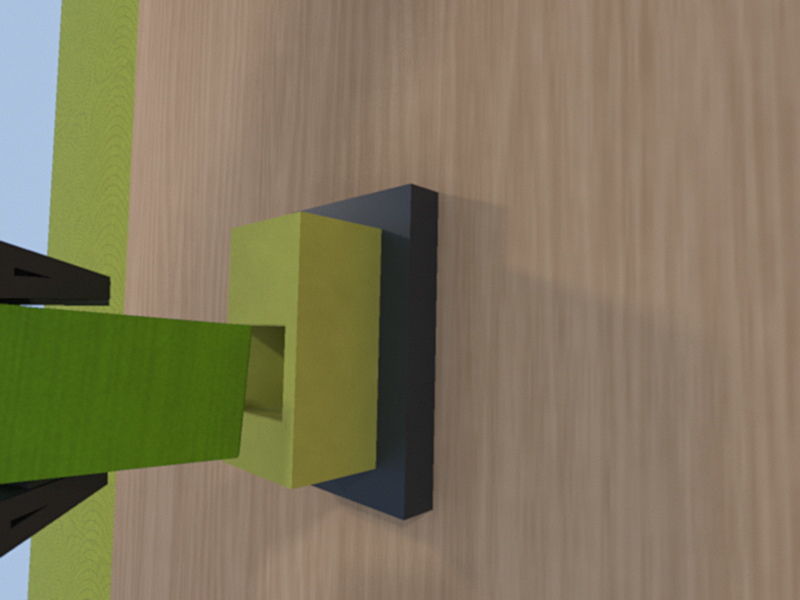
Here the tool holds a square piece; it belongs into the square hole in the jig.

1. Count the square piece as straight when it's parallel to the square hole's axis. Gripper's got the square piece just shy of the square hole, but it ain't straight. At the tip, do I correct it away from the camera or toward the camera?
Away
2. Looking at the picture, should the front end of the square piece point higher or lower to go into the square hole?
higher
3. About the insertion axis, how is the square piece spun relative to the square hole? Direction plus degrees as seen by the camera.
CW 2°
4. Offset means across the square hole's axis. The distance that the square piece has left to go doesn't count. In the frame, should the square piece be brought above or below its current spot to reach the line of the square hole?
Above
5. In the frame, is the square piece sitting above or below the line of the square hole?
Below
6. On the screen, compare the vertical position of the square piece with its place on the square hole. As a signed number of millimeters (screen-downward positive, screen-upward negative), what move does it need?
-3.0 mm
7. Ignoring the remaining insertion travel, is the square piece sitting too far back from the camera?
No.
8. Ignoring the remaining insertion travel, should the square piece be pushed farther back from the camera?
Yes.
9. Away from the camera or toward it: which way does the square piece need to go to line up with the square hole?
away
